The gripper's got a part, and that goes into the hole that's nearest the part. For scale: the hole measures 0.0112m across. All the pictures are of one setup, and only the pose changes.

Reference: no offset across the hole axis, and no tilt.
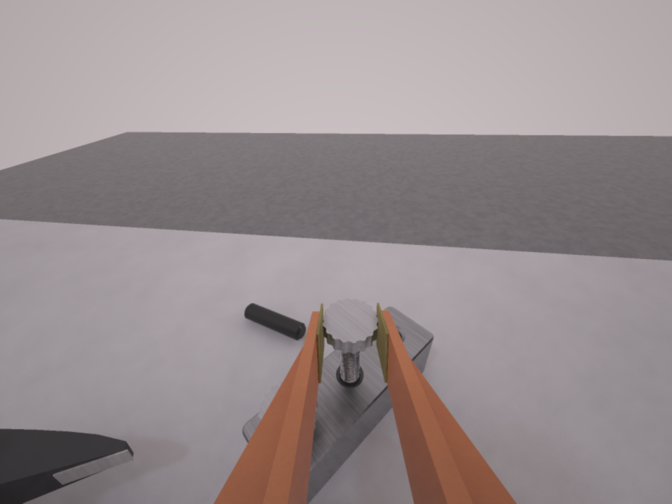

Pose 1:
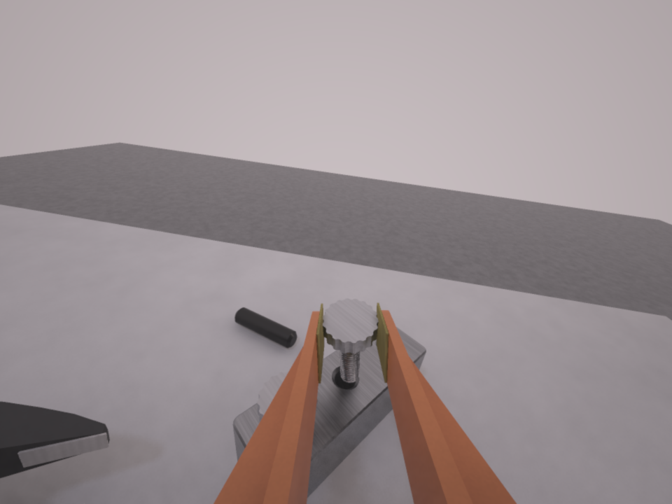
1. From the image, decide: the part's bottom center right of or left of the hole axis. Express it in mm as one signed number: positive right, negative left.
2
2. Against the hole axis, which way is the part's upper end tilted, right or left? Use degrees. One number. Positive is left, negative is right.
6
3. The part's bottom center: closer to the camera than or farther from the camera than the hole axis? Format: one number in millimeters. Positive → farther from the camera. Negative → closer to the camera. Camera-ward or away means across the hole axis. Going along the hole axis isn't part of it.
1
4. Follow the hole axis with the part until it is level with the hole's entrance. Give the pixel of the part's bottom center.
[349, 376]

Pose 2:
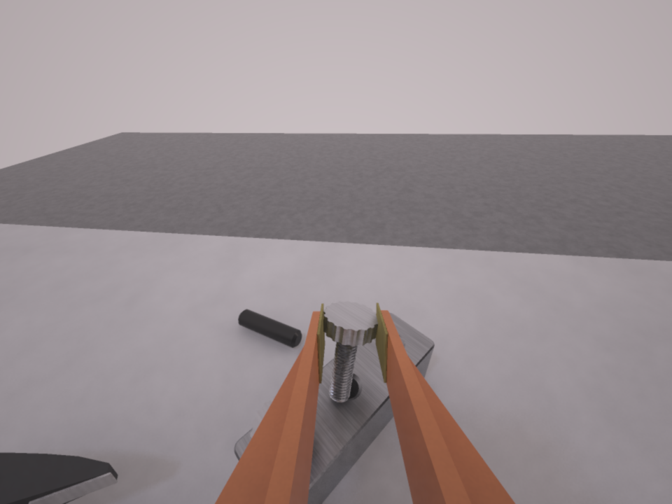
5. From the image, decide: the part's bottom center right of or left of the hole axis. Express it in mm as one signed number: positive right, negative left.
-4
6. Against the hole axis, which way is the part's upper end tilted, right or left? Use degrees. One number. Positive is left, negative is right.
-8
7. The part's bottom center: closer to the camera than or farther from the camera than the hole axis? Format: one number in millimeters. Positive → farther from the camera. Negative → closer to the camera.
-5
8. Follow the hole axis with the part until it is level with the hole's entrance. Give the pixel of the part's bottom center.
[339, 396]

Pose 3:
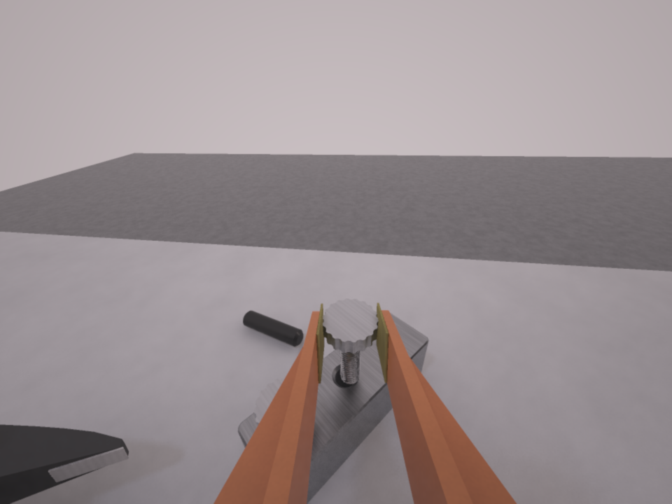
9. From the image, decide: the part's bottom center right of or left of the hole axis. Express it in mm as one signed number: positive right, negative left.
2
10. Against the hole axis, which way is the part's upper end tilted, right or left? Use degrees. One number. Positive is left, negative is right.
0
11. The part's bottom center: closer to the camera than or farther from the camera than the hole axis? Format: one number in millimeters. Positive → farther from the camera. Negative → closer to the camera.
-1
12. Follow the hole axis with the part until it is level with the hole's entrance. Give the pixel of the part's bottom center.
[350, 377]

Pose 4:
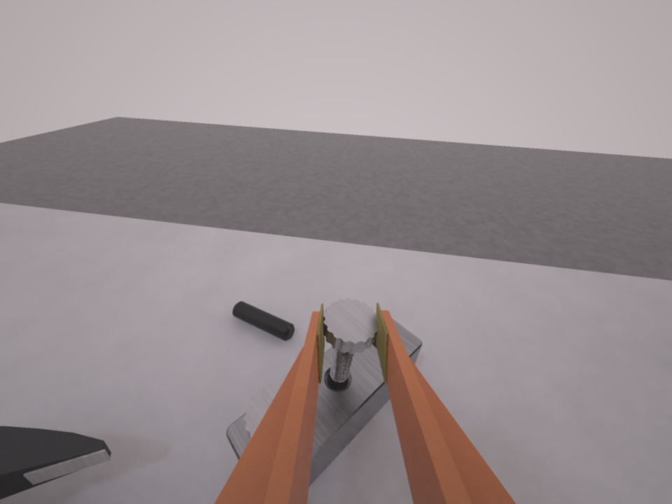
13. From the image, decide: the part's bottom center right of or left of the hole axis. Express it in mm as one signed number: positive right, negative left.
1
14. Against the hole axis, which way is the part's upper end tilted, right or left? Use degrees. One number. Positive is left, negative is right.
-4
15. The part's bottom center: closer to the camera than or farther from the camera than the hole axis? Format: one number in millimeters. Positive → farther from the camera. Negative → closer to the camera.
2
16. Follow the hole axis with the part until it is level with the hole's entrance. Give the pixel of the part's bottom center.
[339, 375]

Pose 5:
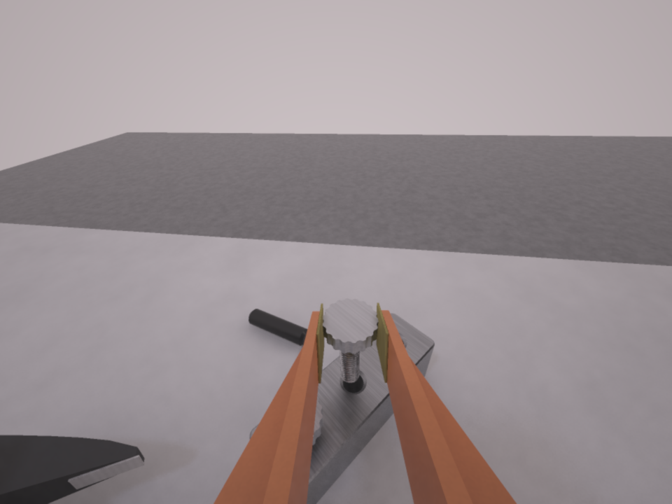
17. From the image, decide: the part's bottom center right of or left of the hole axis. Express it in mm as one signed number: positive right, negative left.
-2
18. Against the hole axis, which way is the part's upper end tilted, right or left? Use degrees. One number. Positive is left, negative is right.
0
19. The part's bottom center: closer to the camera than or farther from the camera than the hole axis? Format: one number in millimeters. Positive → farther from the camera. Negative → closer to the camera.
0
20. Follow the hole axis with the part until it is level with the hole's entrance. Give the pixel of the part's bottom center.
[349, 380]

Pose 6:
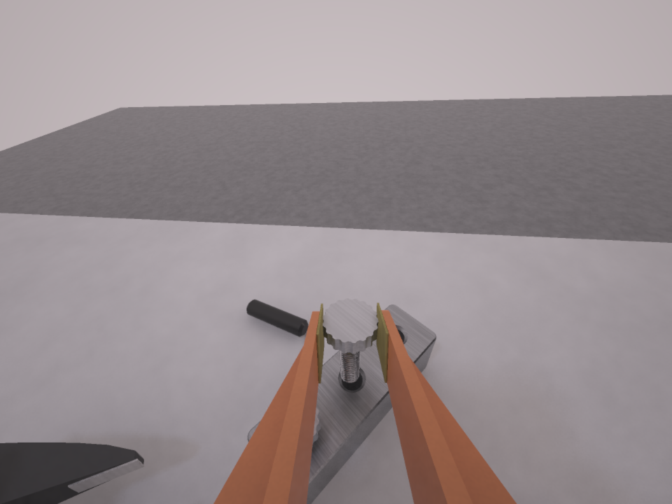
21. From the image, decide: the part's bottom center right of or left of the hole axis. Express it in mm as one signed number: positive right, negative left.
-1
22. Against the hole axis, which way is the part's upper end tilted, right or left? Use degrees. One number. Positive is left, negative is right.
-2
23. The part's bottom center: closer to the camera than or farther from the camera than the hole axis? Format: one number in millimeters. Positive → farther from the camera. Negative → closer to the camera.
1
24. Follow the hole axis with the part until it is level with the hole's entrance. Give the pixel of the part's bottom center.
[349, 376]

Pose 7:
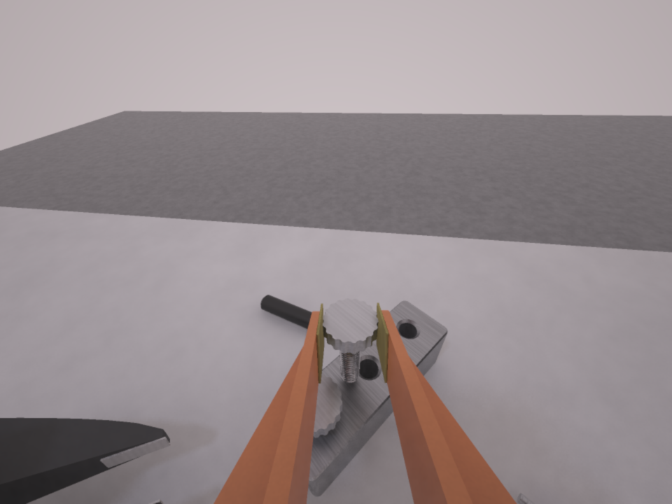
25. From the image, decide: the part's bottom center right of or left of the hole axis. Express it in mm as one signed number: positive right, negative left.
-10
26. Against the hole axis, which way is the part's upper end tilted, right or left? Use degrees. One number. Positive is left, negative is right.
0
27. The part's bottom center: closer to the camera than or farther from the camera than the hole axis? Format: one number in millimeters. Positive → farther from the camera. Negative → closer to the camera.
-7
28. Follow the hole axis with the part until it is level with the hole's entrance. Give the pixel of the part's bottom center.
[349, 378]
